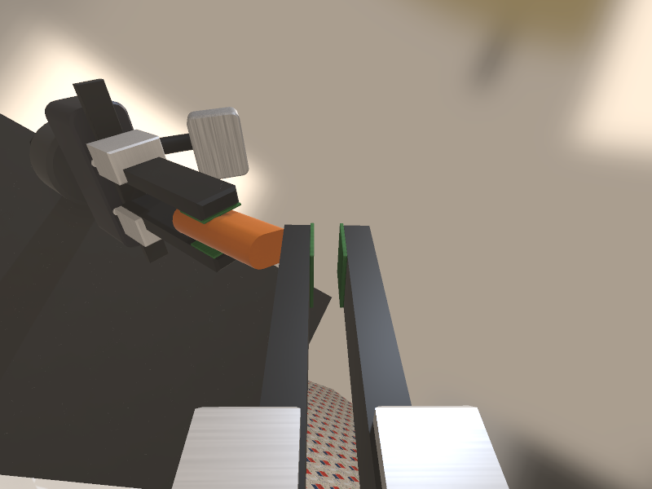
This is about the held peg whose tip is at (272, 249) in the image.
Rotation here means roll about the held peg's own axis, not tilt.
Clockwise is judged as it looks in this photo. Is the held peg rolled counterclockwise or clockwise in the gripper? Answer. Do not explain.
clockwise
